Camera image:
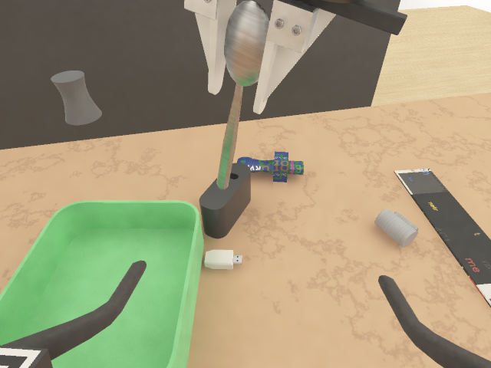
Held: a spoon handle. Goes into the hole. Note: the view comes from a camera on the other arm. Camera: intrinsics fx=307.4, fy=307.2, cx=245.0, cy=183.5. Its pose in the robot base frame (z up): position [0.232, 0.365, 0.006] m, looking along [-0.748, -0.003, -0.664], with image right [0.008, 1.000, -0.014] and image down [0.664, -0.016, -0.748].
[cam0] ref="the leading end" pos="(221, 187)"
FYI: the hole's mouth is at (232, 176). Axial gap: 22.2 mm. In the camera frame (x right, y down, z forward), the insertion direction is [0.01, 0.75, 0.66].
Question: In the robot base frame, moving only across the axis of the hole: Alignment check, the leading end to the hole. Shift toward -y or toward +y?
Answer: +y

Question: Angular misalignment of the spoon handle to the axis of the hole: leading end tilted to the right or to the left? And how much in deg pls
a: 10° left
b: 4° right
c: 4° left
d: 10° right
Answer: a

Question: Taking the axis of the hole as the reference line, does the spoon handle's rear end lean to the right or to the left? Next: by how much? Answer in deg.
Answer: Right, 10°

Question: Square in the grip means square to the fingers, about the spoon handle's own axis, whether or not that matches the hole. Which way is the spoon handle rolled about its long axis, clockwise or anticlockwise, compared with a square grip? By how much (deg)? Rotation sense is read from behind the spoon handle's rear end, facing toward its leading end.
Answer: Hard to tell from this view: probably between 31° clockwise and 4° anticlockwise. A closer look or another angle would help.

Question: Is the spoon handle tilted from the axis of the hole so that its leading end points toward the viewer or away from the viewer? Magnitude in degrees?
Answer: Away, 6°

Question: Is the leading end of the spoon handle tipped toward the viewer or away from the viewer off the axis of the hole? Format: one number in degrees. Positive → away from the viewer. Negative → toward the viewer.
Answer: 6

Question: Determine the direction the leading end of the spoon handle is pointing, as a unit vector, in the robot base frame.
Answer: [-0.09, -0.19, -0.98]

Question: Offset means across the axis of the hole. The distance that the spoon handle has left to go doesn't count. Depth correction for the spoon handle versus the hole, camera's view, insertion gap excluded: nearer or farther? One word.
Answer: farther

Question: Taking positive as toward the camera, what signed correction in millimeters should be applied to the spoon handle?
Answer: -39.0 mm

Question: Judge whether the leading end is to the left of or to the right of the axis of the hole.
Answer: Left

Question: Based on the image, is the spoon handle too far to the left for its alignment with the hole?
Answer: Yes

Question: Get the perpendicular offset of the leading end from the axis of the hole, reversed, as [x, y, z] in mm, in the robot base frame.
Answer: [-39.7, 6.4, 0.0]

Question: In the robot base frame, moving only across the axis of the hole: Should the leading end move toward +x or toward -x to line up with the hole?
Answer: -x

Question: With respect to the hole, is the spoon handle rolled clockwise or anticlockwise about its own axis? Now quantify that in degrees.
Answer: Hard to tell from this view: somewhere between 12° clockwise and 23° anticlockwise. A closer look or another angle would help.
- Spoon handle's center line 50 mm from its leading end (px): (231, 134)
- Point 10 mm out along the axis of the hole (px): (232, 167)
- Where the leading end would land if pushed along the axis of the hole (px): (223, 208)
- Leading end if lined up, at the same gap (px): (231, 155)
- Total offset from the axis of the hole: 40.2 mm
